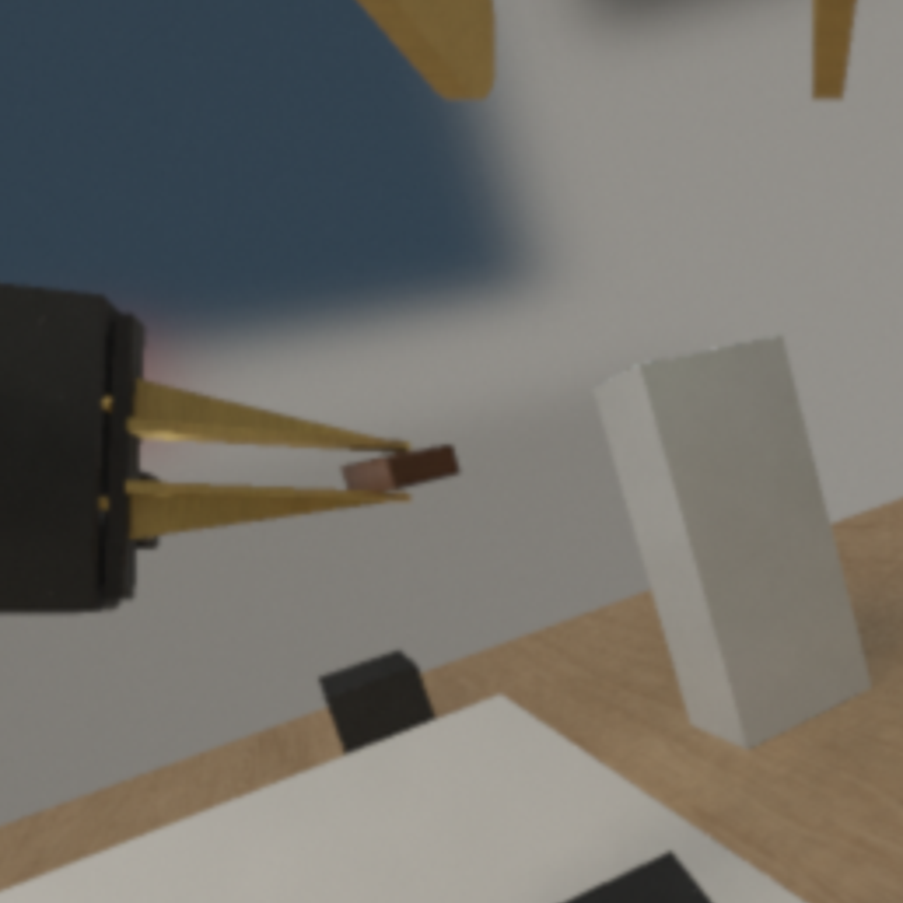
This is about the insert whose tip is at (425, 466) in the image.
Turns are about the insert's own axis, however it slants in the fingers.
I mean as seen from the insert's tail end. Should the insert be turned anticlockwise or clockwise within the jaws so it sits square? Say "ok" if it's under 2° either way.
anticlockwise
